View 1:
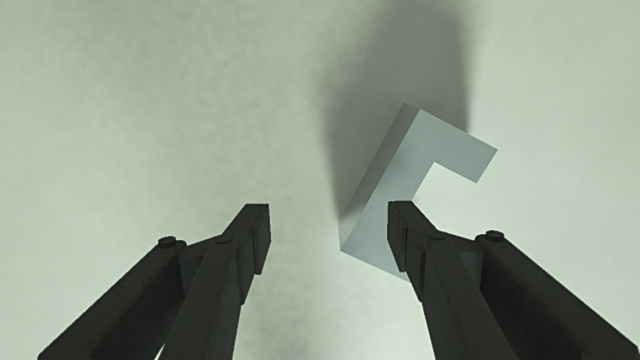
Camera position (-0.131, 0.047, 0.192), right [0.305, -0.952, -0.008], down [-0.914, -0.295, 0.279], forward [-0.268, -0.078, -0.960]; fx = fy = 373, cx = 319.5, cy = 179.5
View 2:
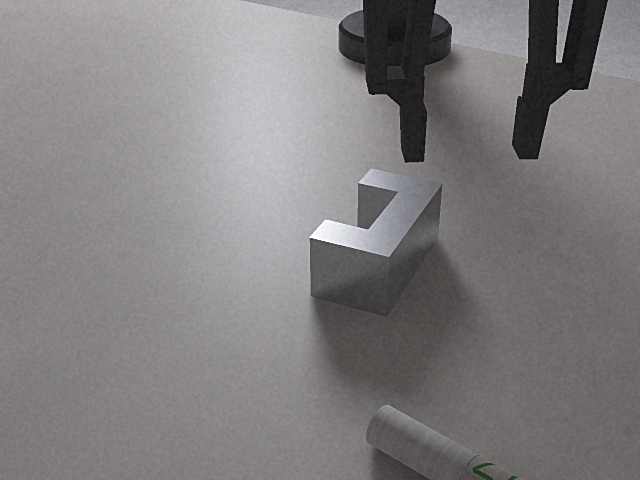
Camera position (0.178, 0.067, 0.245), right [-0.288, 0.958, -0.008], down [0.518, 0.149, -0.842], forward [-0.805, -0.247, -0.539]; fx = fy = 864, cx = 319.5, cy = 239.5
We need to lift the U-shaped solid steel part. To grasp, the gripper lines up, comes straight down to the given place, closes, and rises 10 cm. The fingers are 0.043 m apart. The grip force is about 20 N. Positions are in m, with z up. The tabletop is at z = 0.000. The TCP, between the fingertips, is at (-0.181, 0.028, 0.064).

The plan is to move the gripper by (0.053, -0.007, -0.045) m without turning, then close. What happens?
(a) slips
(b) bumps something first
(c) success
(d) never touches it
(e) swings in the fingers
d

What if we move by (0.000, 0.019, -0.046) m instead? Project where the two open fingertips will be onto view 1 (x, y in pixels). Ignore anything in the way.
(245, 174) and (334, 172)

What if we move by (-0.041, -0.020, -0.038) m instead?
(297, 277) and (383, 275)
